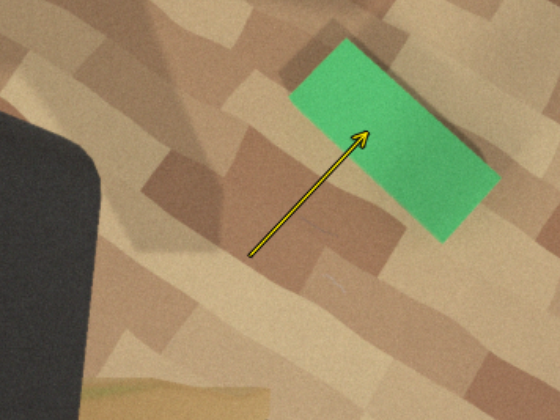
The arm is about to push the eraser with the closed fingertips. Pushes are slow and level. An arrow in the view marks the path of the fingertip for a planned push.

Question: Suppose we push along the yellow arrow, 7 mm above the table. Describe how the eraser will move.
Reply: It slides, and turns clockwise by about 30° (seen from above).
